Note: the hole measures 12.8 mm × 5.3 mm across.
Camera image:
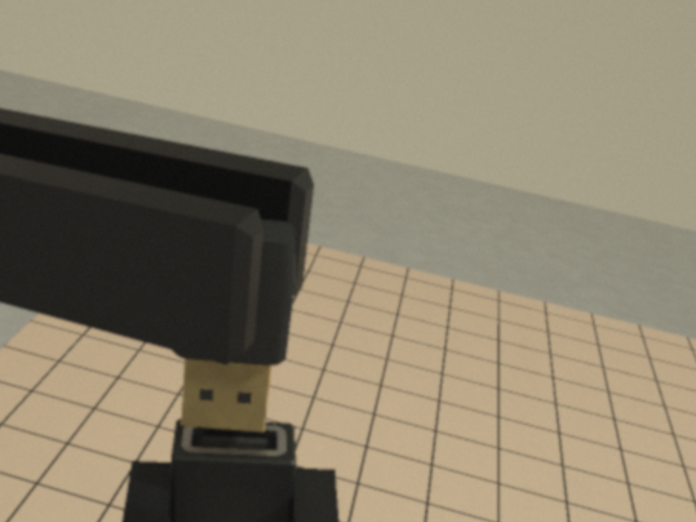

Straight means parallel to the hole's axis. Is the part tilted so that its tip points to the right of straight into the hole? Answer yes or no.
no
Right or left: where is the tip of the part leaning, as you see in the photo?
left
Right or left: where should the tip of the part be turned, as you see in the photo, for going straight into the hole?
right
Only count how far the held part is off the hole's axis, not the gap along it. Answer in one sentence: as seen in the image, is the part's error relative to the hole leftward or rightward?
Its error is leftward.
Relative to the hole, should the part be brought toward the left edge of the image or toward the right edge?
It should be brought toward the right edge.
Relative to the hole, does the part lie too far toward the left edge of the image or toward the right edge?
It lies too far toward the left edge.
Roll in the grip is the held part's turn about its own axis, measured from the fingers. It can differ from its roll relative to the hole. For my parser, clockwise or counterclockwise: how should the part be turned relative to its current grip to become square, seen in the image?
clockwise
